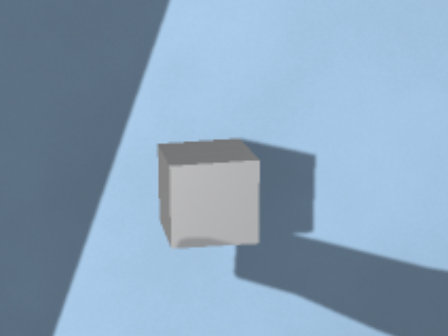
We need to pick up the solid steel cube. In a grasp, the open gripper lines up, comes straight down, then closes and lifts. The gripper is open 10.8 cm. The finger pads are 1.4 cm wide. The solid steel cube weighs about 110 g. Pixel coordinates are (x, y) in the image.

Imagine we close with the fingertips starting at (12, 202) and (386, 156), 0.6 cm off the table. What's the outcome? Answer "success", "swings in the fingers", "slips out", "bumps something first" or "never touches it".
success
